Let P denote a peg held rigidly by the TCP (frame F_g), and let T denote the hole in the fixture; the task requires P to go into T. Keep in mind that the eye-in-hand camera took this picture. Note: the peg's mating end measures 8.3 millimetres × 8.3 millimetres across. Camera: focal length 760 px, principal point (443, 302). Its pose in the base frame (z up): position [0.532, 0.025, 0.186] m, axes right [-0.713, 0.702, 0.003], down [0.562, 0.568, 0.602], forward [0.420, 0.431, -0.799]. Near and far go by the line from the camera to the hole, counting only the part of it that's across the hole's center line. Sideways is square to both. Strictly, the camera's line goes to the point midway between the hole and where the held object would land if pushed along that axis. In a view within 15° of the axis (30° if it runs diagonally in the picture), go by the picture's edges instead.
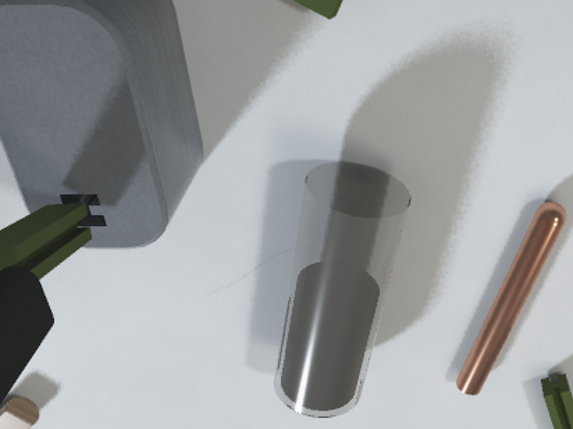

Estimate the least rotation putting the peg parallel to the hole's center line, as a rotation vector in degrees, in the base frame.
[-8, 18, 0]

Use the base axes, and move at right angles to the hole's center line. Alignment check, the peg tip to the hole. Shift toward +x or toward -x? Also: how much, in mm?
2.0 mm -x

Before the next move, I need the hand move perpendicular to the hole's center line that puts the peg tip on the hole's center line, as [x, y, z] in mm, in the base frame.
[-2.0, 0.8, 0.0]

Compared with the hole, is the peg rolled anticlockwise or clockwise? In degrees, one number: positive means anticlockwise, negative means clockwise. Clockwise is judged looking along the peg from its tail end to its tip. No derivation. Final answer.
0

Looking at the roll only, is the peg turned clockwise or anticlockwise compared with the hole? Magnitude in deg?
0°

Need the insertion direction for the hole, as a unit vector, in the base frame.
[0.00, 0.00, -1.00]

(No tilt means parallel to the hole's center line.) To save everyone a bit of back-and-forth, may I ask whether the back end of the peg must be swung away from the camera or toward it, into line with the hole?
Away

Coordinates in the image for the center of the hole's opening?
(83, 210)

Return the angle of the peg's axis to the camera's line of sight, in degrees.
22

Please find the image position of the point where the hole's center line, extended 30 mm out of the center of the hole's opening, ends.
(26, 287)

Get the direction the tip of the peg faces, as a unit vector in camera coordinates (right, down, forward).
[-0.13, -0.31, 0.94]

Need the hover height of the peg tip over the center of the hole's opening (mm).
3.6

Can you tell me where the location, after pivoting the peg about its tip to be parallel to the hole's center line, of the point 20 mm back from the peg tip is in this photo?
(31, 272)

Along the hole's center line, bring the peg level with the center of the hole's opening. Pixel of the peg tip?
(76, 213)

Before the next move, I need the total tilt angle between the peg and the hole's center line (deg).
20
